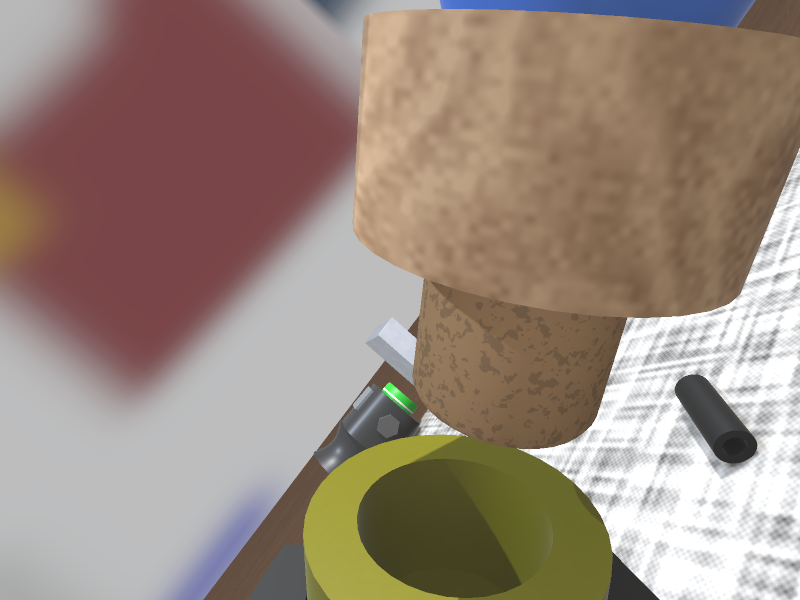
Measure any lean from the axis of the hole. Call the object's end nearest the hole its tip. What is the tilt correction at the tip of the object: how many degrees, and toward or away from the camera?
6° toward the camera
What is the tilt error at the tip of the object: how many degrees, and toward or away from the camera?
6° away from the camera
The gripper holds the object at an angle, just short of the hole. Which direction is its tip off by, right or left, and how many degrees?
Left, 6 degrees
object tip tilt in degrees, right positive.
-6
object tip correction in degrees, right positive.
6
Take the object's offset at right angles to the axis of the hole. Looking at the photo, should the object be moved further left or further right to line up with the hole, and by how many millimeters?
Further left, 4.0 mm
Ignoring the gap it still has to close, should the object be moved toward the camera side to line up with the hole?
Yes
